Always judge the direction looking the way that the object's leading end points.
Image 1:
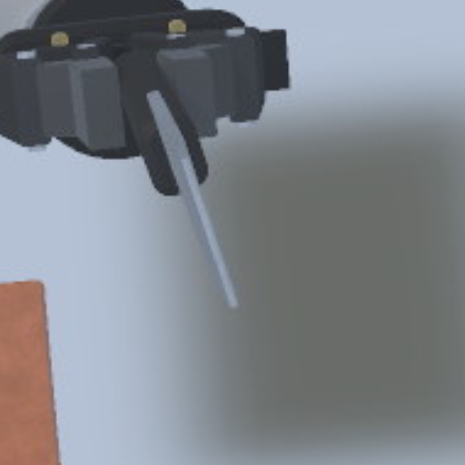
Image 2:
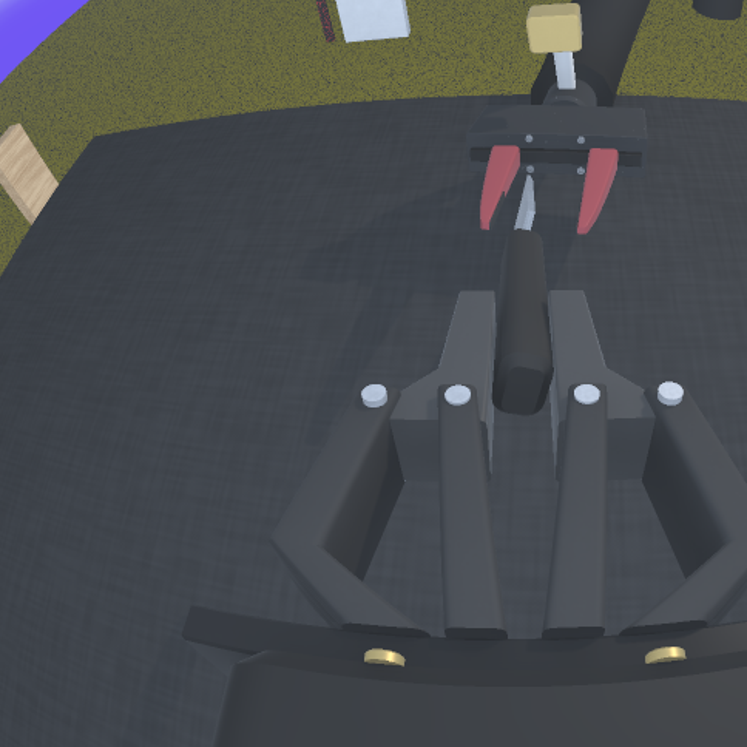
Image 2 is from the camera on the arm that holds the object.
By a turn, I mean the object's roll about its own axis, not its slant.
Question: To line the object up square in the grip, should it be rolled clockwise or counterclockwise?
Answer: Counterclockwise
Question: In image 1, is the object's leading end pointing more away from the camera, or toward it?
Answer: Toward
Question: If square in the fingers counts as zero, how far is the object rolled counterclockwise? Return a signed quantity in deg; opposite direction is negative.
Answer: -13
